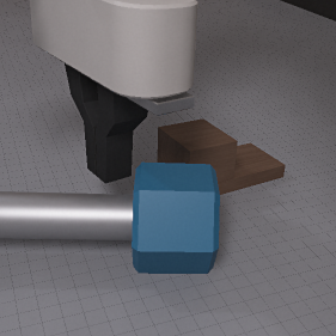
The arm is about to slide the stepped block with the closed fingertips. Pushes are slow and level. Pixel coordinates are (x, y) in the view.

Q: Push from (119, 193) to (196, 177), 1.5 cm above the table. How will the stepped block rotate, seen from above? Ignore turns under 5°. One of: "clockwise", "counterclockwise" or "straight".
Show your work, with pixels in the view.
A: In the view, it goes mostly right.
The center of mass is at (207, 161).
The push's line passes below the center of mass.
Pushing right, below the center of mass, turns it counterclockwise.
Answer: counterclockwise
